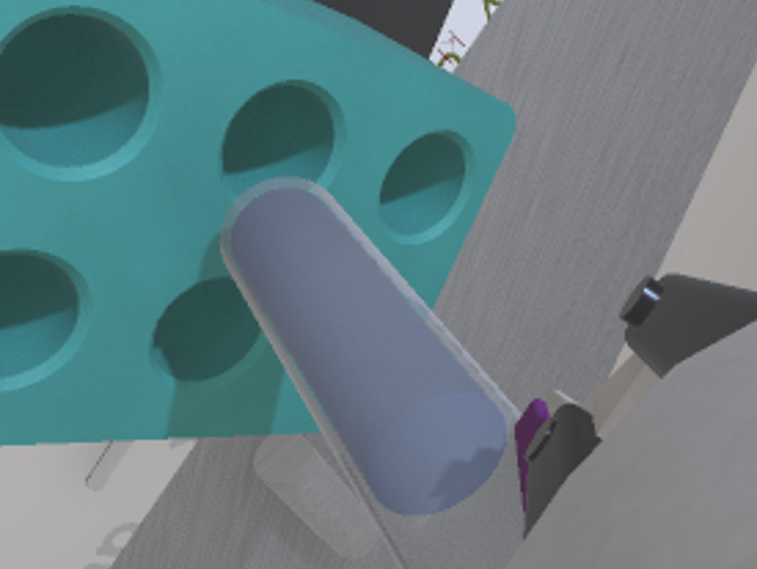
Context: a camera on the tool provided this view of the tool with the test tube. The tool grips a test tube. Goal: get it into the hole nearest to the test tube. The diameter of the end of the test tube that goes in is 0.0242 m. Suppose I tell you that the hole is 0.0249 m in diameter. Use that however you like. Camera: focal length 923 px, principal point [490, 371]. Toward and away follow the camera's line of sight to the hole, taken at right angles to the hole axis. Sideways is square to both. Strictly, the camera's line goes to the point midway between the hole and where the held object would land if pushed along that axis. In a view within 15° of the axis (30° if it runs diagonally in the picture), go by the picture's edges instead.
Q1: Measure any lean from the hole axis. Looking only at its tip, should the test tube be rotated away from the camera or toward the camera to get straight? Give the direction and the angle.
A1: Toward the camera, 14°
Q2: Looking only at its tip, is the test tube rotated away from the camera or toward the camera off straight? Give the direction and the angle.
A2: Away from the camera, 14°
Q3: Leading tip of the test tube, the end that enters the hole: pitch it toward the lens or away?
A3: Toward the lens
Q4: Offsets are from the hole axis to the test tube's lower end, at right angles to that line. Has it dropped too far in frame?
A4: Yes
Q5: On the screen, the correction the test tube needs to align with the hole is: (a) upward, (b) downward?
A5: (a) upward
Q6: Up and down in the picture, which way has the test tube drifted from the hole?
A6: Down
